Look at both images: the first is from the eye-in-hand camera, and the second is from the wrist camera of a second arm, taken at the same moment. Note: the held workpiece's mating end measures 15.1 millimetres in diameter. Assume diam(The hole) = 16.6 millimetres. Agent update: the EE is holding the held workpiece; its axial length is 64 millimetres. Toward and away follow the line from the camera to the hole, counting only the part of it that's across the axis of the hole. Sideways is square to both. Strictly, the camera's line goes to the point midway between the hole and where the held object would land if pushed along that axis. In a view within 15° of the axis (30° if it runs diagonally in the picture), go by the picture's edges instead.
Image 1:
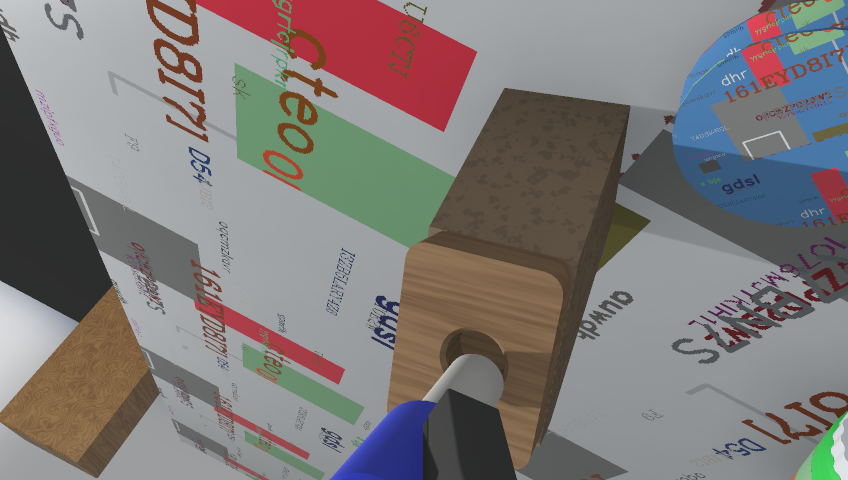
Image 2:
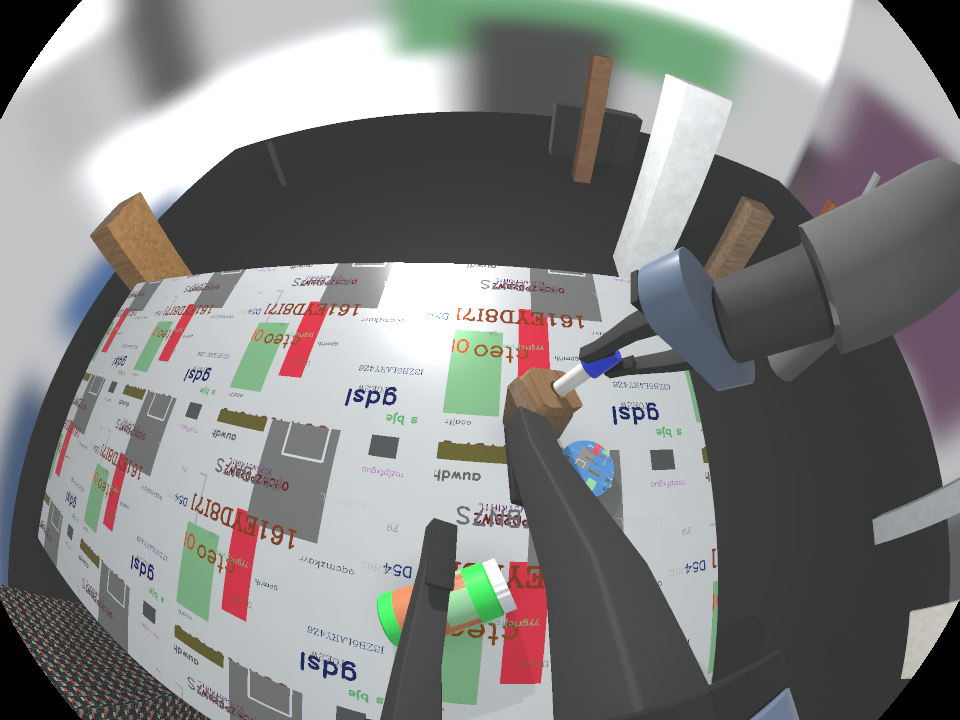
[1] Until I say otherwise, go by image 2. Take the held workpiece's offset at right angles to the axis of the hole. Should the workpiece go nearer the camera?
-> No

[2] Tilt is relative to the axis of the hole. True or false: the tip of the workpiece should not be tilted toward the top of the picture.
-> True

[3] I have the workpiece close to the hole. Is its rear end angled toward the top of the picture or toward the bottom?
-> Bottom
